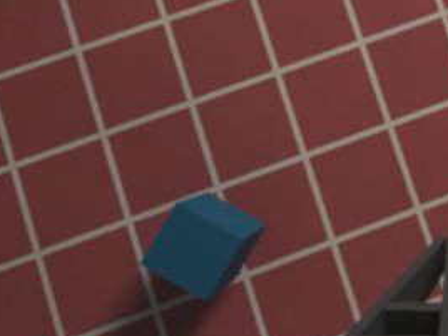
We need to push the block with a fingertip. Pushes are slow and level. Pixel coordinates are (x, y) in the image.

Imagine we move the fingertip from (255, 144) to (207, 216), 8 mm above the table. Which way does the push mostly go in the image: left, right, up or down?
down

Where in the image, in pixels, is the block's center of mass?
(207, 243)

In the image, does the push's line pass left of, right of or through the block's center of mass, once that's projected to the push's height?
Left of it

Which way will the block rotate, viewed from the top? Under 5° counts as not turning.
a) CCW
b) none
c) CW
a
